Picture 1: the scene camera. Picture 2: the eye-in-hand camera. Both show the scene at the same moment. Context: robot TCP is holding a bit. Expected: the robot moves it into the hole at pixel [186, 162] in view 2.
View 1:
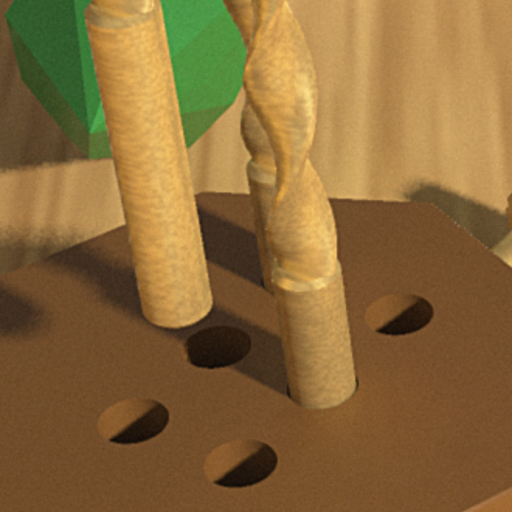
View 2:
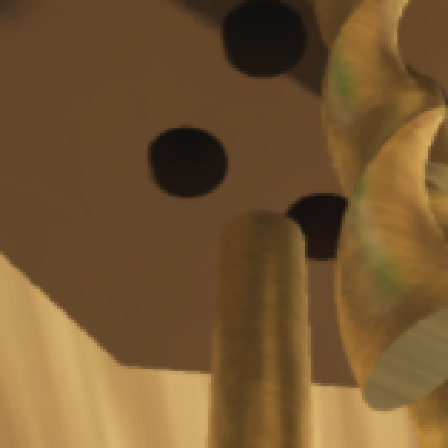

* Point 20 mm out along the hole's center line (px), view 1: (103, 279)
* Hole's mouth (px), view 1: (133, 420)
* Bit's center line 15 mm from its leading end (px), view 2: (261, 346)

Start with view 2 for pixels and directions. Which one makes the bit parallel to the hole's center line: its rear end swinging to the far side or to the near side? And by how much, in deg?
0°
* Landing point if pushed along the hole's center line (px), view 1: (198, 416)
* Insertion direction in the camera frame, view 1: [0.07, 0.76, 0.64]
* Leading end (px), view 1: (178, 311)

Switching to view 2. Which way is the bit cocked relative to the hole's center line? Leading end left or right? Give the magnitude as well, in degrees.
0°
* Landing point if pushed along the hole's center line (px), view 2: (261, 156)
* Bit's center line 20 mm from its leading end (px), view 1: (150, 158)
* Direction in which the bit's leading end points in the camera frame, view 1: [0.07, 0.76, 0.64]
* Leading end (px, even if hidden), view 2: (261, 241)
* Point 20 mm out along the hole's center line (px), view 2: (174, 280)

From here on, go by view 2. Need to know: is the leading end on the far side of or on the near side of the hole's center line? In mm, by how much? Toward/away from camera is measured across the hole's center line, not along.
Near side, 1 mm

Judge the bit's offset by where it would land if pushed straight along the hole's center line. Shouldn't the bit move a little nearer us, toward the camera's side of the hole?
No
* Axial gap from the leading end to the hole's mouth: 15 mm
